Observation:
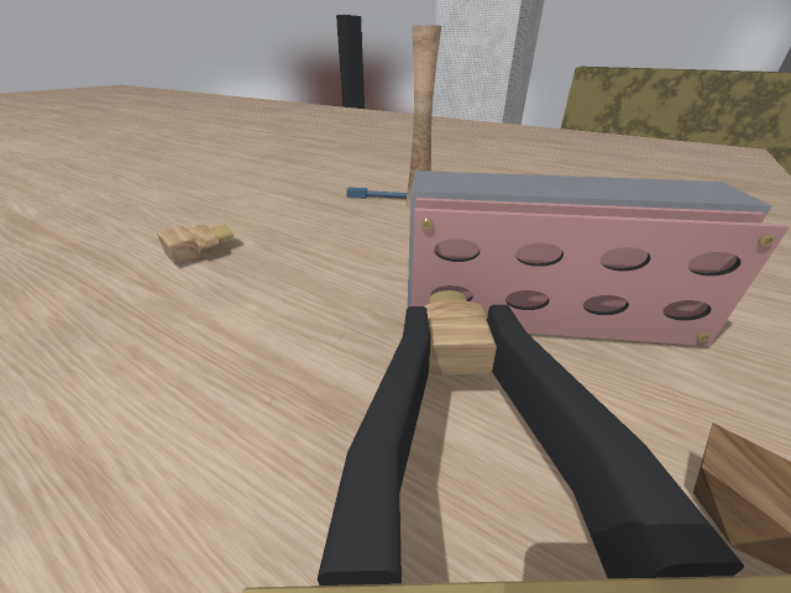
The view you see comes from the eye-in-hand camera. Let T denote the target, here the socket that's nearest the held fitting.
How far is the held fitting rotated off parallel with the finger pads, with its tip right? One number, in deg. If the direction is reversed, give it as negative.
0

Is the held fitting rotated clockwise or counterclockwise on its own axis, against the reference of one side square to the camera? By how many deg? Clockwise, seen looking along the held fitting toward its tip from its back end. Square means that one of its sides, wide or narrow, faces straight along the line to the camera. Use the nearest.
14° clockwise

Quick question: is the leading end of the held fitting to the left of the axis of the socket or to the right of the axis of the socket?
left

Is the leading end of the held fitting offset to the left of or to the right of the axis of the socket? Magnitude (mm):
2.1 mm left
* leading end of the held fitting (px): (447, 298)
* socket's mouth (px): (451, 295)
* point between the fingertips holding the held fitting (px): (456, 327)
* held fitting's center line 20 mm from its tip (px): (453, 324)
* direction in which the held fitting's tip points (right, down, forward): [-0.01, -0.56, 0.83]
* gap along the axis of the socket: 2.1 mm
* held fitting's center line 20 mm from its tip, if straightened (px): (448, 325)
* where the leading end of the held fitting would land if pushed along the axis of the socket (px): (447, 295)
